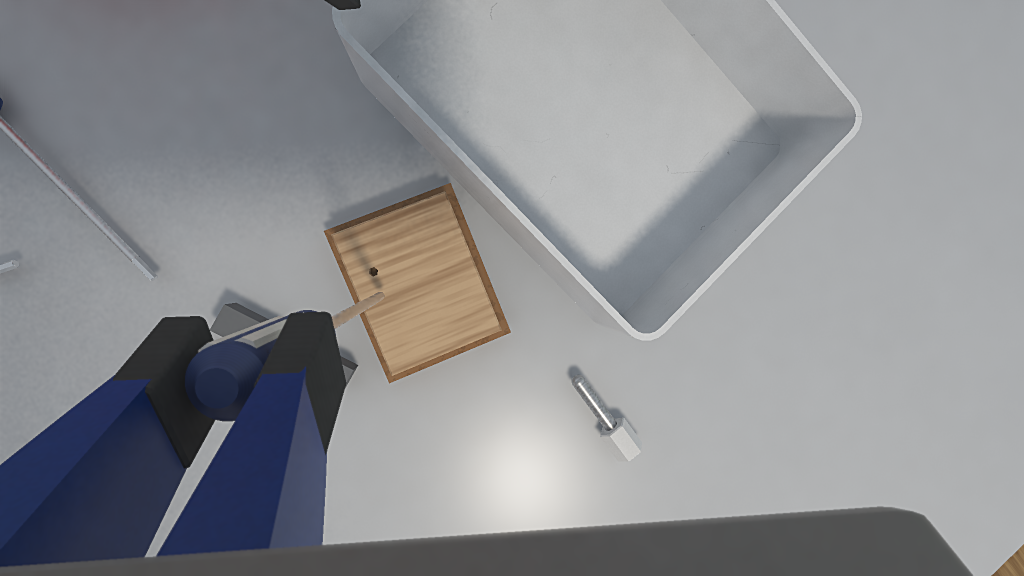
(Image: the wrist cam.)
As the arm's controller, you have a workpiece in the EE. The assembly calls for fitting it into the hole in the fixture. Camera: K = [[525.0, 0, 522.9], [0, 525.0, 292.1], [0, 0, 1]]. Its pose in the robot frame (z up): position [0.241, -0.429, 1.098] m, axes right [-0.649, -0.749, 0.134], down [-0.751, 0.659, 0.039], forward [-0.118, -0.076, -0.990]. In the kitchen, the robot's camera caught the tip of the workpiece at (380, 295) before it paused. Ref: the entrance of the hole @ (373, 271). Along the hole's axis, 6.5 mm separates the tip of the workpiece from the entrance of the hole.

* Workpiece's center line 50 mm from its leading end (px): (347, 314)
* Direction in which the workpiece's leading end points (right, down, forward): [-0.08, -0.10, 0.99]
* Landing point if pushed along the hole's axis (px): (383, 295)

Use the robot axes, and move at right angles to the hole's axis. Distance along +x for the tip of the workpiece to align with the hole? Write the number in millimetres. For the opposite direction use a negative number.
9.1

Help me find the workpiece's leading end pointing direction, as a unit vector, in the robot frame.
[0.01, -0.08, -1.00]

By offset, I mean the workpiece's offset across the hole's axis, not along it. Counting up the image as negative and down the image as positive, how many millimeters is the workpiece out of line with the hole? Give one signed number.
+9.0 mm

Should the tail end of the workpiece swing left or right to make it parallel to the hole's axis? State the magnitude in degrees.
Right, 3°

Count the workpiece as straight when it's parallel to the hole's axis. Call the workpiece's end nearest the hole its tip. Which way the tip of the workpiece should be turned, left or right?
It should be turned to the left.

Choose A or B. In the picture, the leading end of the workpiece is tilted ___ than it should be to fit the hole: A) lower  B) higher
B

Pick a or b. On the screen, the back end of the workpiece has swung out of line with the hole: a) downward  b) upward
a

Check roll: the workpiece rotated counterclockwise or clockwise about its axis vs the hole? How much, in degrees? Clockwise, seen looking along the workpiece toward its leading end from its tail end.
Unclear from this view: somewhere between 33° clockwise and 5° clockwise. I'd look again from closer, or from another side.

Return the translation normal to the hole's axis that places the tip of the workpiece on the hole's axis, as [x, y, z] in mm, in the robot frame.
[9.1, -3.2, 0.0]

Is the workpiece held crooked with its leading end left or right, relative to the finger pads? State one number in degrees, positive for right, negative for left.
0

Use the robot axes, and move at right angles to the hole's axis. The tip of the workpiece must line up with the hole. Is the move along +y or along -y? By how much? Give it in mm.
-y, 3.2 mm
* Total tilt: 5°
